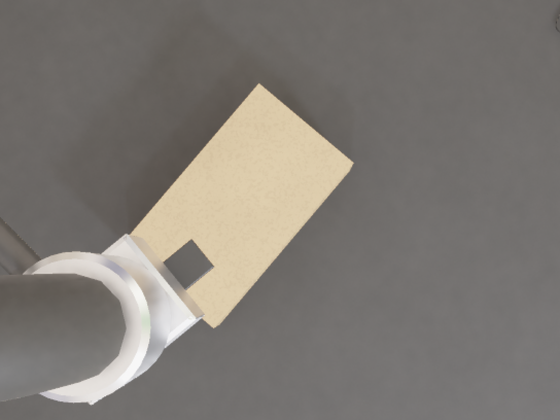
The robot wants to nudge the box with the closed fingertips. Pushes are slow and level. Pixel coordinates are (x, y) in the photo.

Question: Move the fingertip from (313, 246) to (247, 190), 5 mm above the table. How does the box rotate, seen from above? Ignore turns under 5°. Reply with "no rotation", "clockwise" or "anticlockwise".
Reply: anticlockwise
